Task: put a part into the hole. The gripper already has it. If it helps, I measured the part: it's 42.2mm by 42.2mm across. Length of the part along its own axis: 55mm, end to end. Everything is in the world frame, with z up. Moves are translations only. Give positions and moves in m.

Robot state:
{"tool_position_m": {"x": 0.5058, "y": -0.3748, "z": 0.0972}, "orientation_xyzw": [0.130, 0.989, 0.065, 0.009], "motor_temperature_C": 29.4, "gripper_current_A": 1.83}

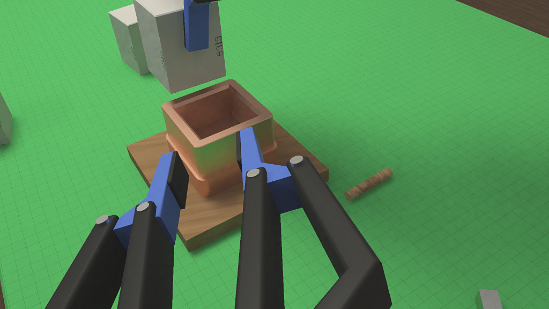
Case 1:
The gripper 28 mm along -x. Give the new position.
{"x": 0.4778, "y": -0.3748, "z": 0.0972}
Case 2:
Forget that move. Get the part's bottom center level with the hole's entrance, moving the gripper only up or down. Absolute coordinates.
{"x": 0.5058, "y": -0.3748, "z": 0.0854}
